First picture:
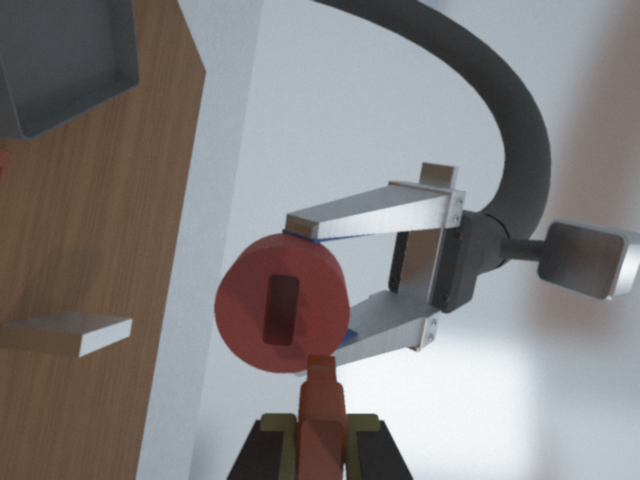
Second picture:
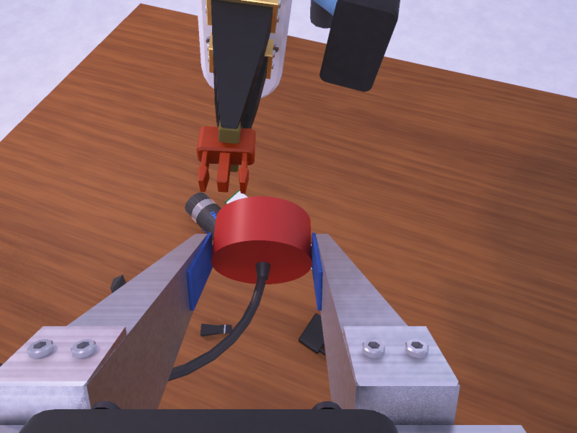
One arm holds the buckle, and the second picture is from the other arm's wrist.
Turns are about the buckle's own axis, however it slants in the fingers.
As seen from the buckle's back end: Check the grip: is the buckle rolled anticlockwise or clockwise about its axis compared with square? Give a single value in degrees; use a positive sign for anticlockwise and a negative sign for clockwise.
-3
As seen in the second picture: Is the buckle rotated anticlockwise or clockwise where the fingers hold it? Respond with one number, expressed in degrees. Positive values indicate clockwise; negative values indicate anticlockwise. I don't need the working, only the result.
-3
